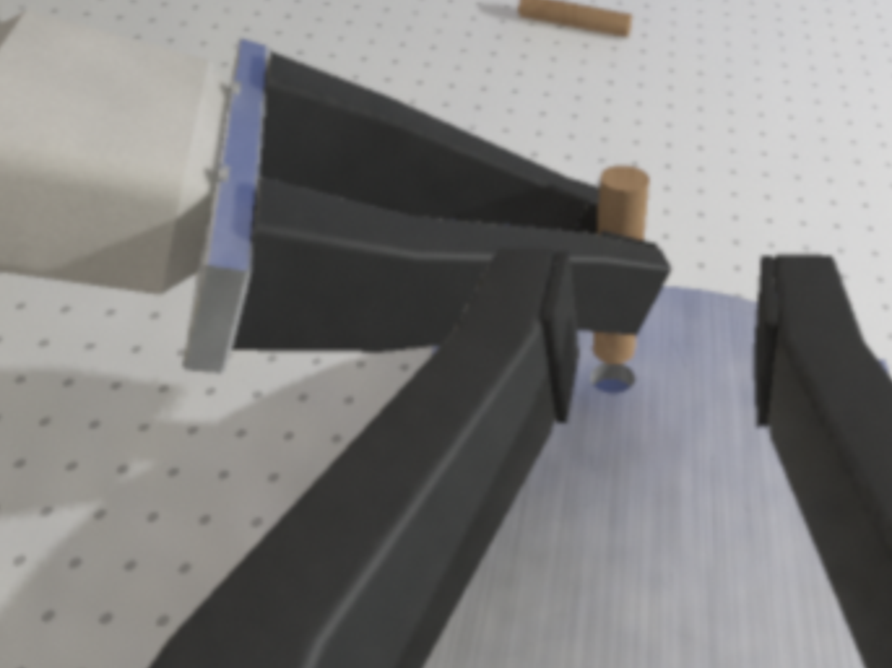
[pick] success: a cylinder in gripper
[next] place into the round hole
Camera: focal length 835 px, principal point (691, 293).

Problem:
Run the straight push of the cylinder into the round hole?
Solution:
Yes. It's lined up and straight, so guide it straight in.
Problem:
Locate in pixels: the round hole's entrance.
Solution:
(612, 377)
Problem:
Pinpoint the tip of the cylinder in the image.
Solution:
(613, 349)
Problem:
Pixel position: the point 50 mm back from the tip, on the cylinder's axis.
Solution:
(624, 183)
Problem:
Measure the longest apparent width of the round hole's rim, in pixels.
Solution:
45 px
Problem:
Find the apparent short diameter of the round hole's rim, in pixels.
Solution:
31 px
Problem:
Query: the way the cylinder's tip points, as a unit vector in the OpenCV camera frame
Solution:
[-0.11, 0.78, 0.61]
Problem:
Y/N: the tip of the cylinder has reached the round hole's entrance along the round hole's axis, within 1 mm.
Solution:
No
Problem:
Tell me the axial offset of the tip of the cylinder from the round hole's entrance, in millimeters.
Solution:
10 mm
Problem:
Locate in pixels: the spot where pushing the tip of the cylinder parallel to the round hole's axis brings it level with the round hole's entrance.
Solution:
(611, 377)
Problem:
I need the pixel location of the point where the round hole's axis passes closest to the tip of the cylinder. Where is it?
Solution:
(614, 349)
